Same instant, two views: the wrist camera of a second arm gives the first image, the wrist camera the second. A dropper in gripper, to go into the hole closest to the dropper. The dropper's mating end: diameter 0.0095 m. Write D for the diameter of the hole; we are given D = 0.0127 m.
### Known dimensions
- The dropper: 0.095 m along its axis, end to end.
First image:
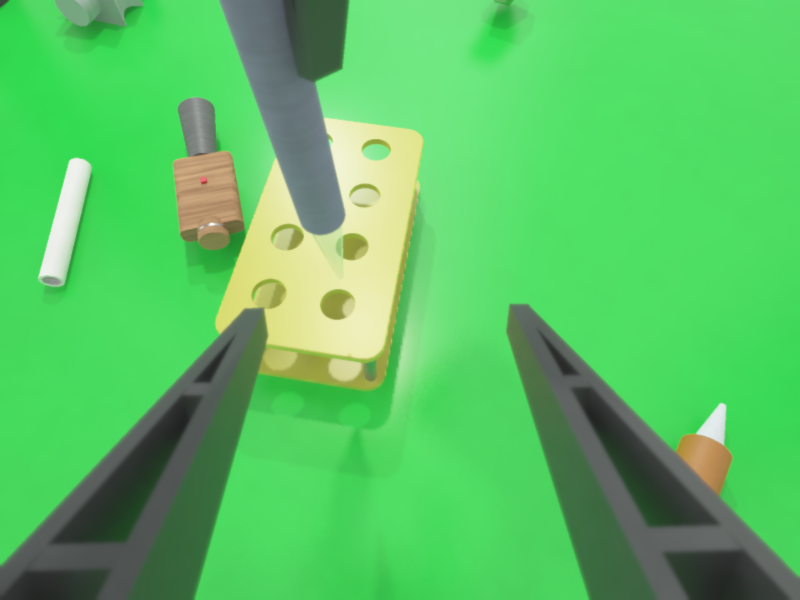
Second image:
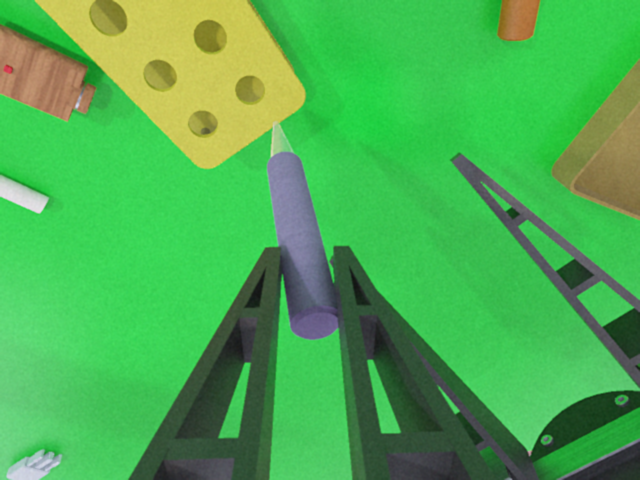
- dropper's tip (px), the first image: [340, 276]
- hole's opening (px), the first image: [337, 304]
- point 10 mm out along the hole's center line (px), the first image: [335, 290]
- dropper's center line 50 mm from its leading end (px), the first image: [306, 162]
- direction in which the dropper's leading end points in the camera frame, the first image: [0.04, 0.47, 0.88]
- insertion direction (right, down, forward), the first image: [-0.03, 0.48, 0.88]
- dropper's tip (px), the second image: [275, 123]
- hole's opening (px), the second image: [250, 90]
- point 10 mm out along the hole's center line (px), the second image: [252, 99]
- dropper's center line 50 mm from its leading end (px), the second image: [292, 203]
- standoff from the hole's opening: 29 mm
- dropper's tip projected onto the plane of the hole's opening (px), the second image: [266, 94]
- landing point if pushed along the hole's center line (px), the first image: [346, 319]
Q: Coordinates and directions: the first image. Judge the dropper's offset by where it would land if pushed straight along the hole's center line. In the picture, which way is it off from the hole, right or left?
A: right
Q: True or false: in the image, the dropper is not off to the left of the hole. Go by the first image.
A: True
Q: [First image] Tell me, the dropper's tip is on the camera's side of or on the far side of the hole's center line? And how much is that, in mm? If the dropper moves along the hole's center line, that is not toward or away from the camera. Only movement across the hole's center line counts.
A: camera's side, 7 mm
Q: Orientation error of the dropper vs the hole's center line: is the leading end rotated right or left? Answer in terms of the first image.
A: right
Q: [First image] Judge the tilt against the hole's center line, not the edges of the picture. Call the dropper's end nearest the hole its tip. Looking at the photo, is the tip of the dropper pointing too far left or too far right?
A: It's pointing too far right.
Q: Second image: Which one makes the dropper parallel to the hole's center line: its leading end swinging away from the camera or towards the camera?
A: away
